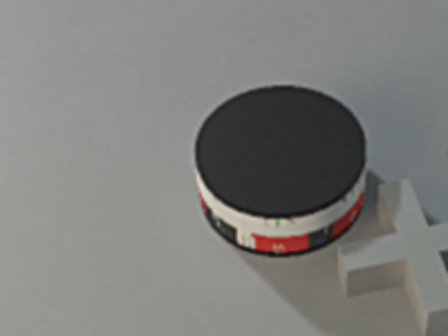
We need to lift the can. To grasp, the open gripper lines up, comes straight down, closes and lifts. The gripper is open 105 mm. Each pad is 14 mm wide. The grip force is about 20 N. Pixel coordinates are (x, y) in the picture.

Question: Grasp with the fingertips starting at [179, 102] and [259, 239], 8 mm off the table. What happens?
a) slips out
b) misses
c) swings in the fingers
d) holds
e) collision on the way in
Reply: e
